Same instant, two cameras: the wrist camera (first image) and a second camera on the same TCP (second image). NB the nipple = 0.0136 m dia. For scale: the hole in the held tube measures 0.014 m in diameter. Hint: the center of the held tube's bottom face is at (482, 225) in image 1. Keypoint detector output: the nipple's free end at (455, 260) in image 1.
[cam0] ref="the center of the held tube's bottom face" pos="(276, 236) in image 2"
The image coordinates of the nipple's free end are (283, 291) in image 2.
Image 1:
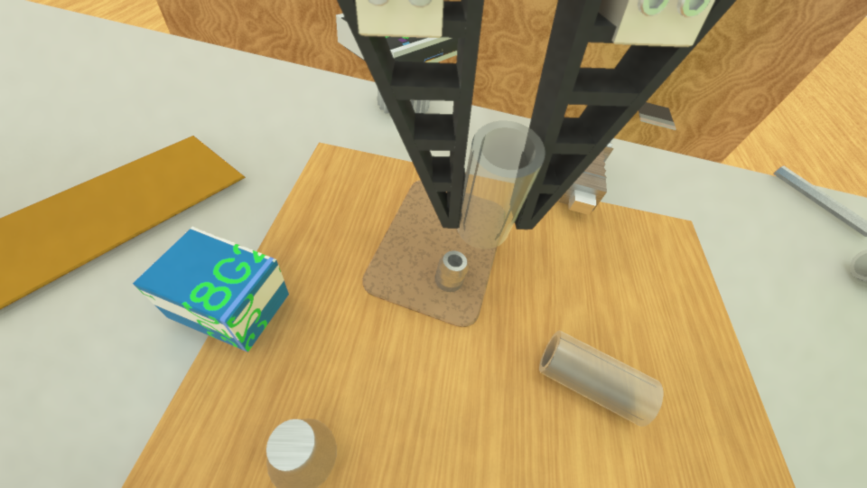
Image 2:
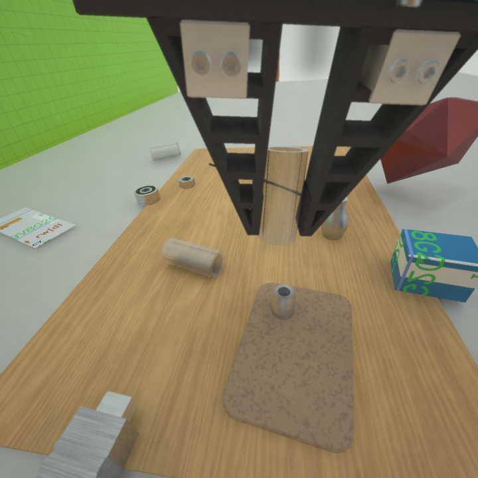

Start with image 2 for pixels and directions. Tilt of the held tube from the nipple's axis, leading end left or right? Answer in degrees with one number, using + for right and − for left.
-4
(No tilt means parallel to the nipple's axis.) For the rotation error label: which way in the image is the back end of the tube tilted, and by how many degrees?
Right, 4°
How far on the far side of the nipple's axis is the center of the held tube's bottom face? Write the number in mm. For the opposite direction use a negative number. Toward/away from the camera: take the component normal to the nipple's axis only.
5.8
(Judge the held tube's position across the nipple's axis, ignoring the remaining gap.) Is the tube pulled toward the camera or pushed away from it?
pushed
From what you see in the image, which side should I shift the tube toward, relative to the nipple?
The right
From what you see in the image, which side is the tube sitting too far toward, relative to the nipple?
The left
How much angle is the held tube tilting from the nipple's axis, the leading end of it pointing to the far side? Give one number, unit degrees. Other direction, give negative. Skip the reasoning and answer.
-11
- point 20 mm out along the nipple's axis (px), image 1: (464, 232)
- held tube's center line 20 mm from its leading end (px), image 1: (493, 193)
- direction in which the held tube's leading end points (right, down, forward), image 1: [-0.04, 0.45, 0.89]
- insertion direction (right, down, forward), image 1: [-0.14, 0.60, 0.79]
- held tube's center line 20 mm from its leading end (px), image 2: (280, 197)
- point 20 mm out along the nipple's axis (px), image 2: (285, 264)
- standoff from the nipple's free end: 32.4 mm
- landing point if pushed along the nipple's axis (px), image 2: (275, 283)
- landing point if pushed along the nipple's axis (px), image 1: (464, 273)
